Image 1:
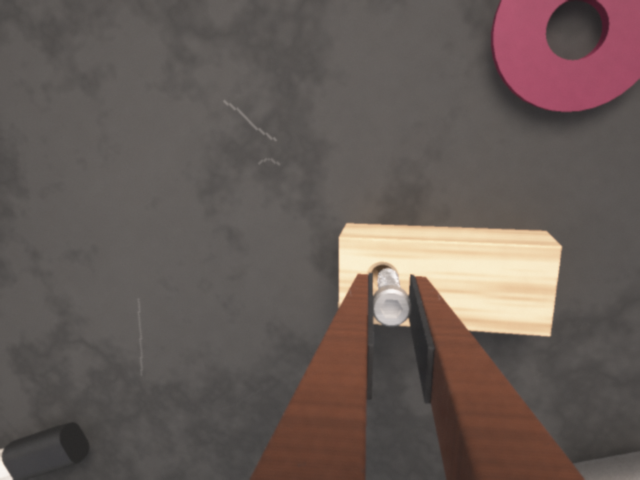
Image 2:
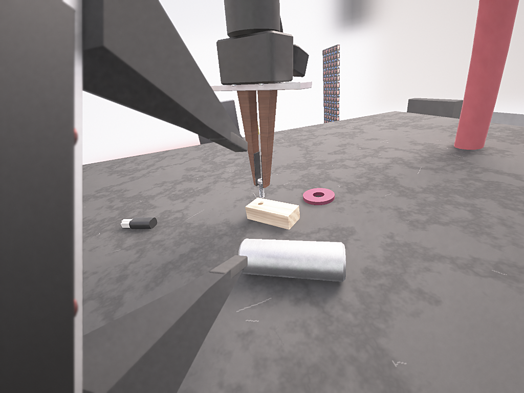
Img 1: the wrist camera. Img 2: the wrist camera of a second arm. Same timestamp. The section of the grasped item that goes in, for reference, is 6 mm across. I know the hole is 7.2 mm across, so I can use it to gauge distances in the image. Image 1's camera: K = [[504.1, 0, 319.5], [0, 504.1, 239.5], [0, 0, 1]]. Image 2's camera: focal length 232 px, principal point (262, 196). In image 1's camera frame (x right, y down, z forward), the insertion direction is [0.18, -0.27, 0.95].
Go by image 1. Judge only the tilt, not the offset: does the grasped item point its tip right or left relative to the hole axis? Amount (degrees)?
4 degrees left
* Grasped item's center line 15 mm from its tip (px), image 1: (390, 296)
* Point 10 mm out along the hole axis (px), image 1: (380, 289)
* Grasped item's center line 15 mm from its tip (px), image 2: (261, 186)
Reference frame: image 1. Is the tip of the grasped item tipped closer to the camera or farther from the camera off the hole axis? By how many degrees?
3 degrees farther
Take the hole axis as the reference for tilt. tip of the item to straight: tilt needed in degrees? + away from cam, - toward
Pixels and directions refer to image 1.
-3°
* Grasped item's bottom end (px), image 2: (262, 196)
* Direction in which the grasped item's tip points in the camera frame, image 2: [0.05, 0.89, 0.45]
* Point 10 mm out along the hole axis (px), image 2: (259, 196)
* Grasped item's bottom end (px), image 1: (388, 278)
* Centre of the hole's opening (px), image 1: (382, 277)
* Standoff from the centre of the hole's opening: 7.9 mm
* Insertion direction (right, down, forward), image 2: [0.14, 0.89, 0.43]
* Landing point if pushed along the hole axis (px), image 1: (389, 269)
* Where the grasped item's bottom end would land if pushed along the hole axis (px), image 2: (262, 202)
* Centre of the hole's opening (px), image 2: (260, 202)
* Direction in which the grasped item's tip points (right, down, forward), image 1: [0.10, -0.24, 0.97]
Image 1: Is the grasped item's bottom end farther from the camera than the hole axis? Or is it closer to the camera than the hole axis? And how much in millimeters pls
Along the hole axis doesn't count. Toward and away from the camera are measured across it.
2.9 mm closer
